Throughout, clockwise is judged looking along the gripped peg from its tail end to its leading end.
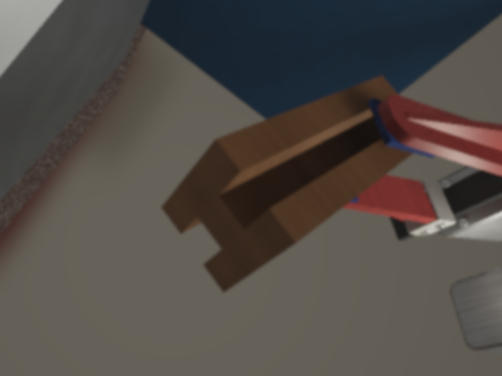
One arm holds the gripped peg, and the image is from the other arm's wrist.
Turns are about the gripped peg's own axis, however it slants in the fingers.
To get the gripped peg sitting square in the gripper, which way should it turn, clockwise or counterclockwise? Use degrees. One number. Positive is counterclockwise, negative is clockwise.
+4
